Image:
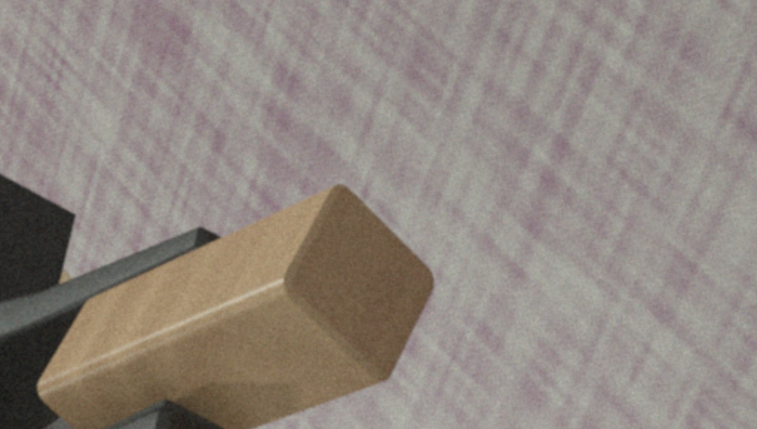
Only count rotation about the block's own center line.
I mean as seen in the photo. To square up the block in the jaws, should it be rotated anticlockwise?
Yes
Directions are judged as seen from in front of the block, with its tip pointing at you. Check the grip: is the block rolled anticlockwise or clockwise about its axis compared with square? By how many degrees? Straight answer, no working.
Clockwise, 15.6°
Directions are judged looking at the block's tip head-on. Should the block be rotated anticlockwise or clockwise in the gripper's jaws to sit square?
Anticlockwise
